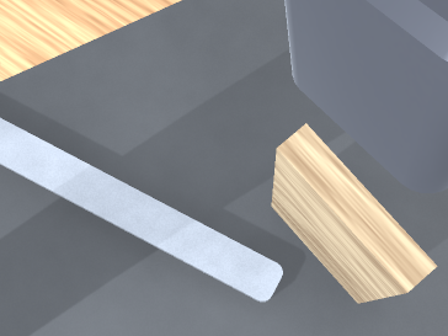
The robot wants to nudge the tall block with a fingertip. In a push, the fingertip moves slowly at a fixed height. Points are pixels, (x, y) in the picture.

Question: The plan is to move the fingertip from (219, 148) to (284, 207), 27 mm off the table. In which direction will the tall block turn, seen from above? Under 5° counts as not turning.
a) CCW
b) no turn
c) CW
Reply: b
